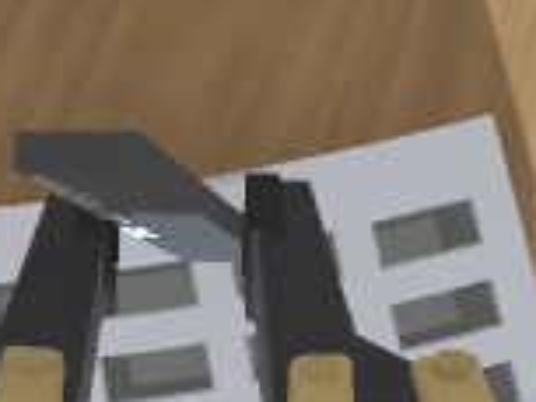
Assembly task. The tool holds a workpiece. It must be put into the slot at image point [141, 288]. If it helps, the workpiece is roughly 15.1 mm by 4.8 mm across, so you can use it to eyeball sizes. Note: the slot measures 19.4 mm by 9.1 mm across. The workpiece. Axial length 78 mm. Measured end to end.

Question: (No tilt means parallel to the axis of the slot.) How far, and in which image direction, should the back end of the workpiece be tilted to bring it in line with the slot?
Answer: 12° to the right

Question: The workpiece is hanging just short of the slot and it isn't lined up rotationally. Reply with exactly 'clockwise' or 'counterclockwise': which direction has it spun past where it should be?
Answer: clockwise

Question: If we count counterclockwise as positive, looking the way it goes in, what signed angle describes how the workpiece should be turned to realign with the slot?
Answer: 11°

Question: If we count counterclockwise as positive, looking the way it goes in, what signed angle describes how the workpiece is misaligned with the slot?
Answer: -11°

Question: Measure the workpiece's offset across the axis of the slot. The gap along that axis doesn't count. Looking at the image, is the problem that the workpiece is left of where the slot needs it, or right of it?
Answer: It's right of it.

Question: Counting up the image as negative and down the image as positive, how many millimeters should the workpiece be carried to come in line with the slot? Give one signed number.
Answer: +7.1 mm

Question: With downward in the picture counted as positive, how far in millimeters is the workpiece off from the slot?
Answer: -7.1 mm

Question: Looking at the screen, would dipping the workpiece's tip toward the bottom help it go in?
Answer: No

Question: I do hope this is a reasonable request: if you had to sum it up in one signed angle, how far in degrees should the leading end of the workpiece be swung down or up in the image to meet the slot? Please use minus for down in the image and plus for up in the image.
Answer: +6°
